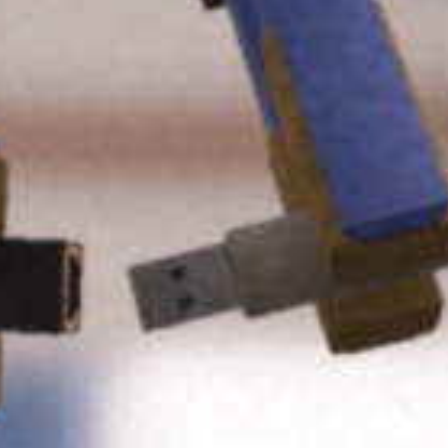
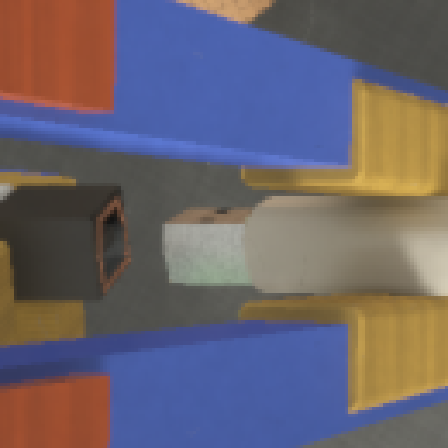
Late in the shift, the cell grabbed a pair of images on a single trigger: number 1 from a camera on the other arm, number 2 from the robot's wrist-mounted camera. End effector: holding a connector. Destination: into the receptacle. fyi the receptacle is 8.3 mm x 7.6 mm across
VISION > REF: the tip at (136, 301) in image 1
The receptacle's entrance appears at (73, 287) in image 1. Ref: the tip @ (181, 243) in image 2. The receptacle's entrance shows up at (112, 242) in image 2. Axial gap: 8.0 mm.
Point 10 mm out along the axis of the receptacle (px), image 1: (154, 290)
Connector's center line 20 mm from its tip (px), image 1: (299, 259)
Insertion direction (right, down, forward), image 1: [-0.97, -0.03, 0.25]
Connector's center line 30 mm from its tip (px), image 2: (402, 245)
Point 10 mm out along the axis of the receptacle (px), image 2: (193, 243)
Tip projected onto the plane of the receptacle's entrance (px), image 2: (117, 242)
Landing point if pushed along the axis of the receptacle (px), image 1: (72, 299)

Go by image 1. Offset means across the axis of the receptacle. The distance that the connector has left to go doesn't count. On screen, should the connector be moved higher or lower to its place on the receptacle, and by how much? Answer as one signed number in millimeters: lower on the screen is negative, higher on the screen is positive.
+1.4 mm

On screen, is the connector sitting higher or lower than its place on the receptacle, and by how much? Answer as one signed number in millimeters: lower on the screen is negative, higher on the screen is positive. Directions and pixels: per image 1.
-1.4 mm

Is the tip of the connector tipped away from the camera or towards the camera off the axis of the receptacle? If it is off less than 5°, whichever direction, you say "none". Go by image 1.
Towards

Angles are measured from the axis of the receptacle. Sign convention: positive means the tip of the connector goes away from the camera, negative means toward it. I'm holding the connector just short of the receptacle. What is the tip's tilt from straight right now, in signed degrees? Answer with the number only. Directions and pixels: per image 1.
-7

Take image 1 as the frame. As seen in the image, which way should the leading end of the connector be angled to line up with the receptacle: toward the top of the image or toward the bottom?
top

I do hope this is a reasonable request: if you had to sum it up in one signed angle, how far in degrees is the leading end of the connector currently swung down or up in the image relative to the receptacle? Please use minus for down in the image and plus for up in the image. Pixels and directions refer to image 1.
-17°

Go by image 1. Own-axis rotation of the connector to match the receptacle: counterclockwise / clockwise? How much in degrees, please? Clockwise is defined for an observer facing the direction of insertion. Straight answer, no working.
Counterclockwise, 2°
